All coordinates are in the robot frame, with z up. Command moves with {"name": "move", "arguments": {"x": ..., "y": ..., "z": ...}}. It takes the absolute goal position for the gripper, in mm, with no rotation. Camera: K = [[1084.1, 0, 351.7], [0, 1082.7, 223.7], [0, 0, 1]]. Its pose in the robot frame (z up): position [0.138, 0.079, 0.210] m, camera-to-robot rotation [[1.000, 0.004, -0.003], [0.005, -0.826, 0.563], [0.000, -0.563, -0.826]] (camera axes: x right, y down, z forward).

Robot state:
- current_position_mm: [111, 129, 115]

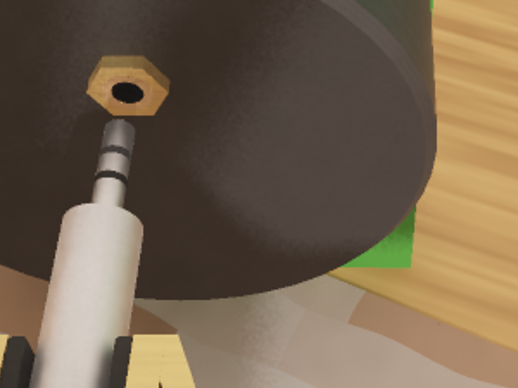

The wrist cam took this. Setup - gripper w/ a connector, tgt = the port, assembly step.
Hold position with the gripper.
{"name": "move", "arguments": {"x": 111, "y": 129, "z": 115}}

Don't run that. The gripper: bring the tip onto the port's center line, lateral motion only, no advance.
{"name": "move", "arguments": {"x": 111, "y": 129, "z": 113}}
